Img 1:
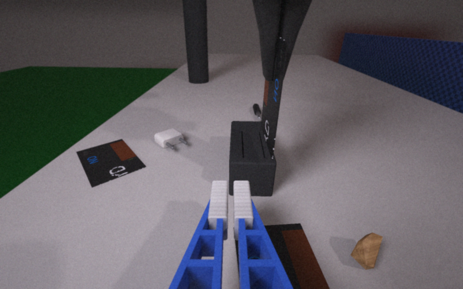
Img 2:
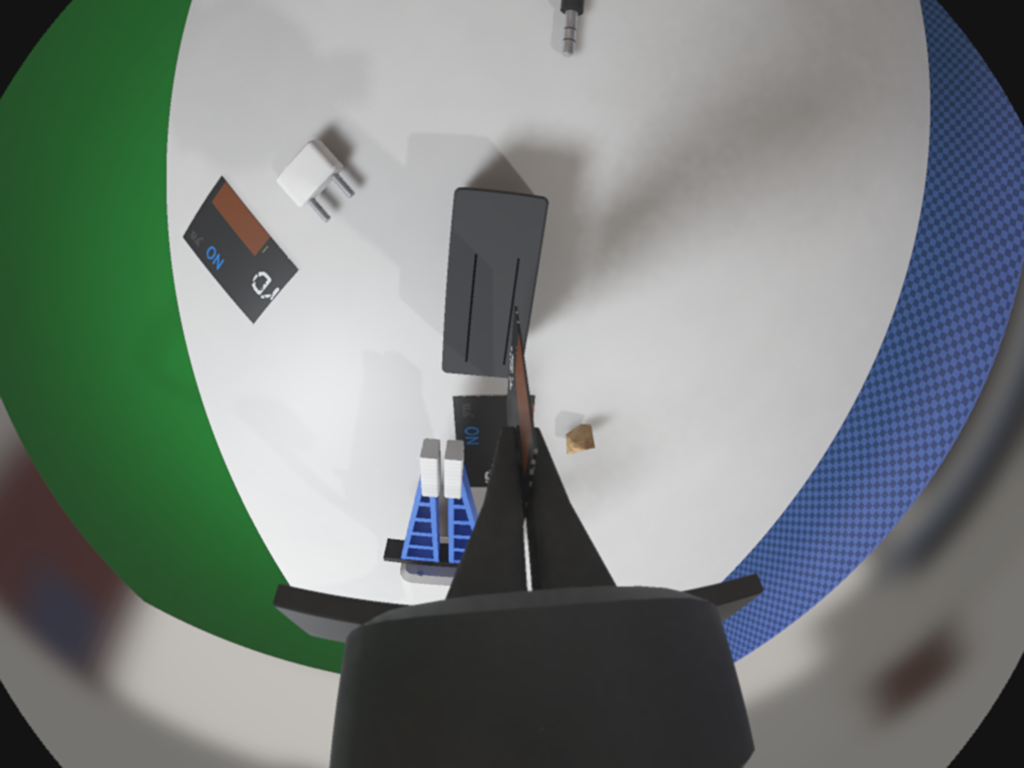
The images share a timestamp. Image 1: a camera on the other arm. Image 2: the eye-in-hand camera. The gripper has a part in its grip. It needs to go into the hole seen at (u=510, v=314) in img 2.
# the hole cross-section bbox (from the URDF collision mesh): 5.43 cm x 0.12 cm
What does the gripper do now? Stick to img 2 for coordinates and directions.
Swing the part's tail end 4° nearer to the camera, pivoting on its tip. Twist it 4° clockwise, as seen from its tail end. Shift the part 3.1 mm to the right and 16.5 mm nearer to the camera. Then push it straight in.
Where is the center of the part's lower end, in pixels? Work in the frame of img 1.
(266, 141)
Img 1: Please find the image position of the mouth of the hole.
(261, 143)
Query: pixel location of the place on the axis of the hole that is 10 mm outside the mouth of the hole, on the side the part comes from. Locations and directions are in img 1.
(262, 134)
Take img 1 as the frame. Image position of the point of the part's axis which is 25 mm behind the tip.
(268, 116)
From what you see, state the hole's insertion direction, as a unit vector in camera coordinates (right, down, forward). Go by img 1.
[-0.01, 0.88, 0.48]
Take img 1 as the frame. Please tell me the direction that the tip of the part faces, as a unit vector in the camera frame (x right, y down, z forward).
[0.00, 0.83, 0.55]
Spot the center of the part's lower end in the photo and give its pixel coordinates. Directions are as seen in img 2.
(511, 356)
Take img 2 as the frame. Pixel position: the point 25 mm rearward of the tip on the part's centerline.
(513, 388)
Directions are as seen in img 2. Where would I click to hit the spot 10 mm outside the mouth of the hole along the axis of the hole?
(512, 321)
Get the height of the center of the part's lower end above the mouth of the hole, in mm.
11.5
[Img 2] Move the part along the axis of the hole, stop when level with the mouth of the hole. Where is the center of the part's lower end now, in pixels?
(509, 346)
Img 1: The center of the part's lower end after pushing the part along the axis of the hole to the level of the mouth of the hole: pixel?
(265, 152)
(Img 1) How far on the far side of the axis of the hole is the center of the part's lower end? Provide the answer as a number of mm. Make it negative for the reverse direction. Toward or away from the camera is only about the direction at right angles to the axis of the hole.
-16.2
